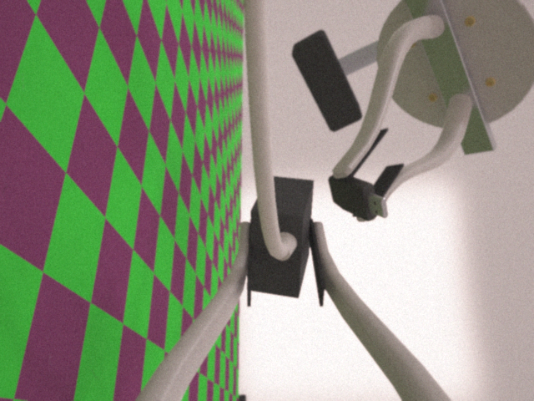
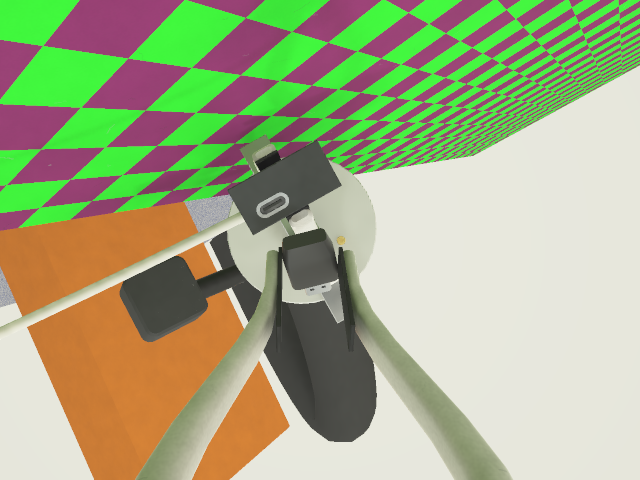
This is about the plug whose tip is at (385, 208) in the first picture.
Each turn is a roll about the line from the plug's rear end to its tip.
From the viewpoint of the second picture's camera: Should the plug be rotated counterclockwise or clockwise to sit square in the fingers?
clockwise
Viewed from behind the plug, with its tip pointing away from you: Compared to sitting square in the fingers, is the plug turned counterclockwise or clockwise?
counterclockwise
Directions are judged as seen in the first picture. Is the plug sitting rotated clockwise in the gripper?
yes
